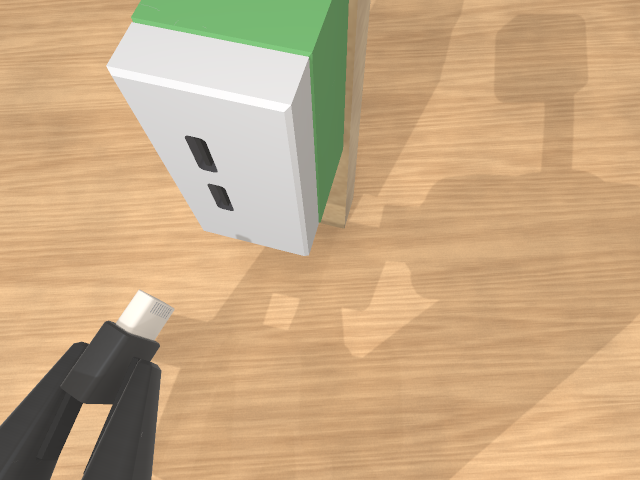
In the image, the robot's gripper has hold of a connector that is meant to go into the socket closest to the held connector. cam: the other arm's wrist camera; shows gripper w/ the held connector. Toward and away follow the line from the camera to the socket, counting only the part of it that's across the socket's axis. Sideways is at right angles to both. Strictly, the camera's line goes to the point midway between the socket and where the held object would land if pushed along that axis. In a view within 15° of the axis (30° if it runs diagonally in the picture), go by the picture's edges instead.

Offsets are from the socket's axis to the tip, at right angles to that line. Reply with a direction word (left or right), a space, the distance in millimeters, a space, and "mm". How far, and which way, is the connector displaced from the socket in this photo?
left 6.0 mm

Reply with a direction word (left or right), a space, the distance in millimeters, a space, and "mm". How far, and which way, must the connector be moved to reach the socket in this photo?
right 6.0 mm

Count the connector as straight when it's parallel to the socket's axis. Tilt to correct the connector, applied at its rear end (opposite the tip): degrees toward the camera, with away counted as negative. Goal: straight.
11°

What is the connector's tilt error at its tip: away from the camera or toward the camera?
The tip is off by 11° toward the camera.

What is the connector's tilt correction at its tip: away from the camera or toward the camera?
The tip needs 11° away from the camera.

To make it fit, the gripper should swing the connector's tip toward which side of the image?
Left
